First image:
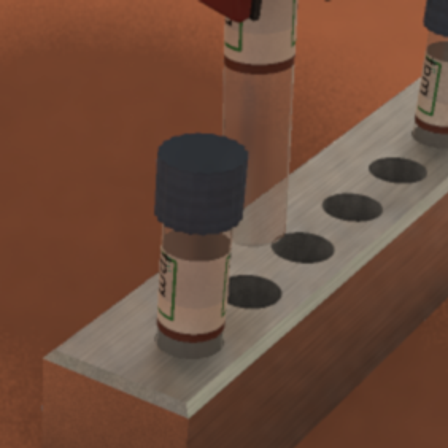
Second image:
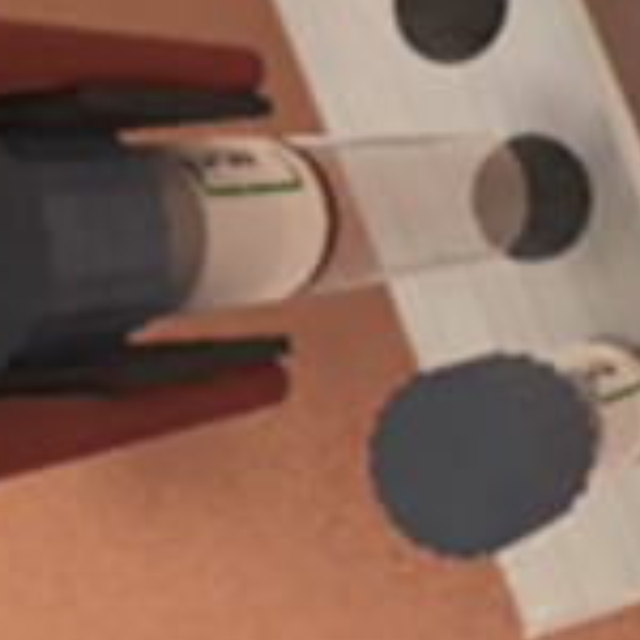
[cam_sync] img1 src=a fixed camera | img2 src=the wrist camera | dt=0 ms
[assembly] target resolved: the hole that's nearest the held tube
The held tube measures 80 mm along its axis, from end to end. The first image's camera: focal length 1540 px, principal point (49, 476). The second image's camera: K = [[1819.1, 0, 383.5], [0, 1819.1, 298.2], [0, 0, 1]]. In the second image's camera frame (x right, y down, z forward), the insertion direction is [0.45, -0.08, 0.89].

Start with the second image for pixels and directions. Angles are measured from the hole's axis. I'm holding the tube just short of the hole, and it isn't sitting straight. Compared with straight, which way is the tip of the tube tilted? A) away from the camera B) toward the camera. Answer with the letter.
B

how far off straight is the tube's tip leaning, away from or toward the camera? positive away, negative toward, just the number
-4°
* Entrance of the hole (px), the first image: (248, 291)
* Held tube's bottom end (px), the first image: (252, 233)
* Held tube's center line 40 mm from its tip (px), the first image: (259, 59)
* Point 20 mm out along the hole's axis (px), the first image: (256, 213)
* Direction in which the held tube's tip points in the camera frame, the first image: [0.04, 0.82, 0.57]
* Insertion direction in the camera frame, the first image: [0.00, 0.79, 0.61]
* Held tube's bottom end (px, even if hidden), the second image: (471, 198)
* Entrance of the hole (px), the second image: (531, 198)
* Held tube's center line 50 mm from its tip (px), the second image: (201, 226)
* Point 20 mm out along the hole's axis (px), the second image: (460, 204)
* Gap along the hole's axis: 14.3 mm
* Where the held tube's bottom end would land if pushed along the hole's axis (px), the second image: (521, 194)
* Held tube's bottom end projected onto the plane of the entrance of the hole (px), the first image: (247, 288)

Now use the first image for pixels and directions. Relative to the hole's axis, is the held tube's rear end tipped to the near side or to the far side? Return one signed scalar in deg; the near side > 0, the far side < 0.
-2

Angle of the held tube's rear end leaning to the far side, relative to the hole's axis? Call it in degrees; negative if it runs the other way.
2
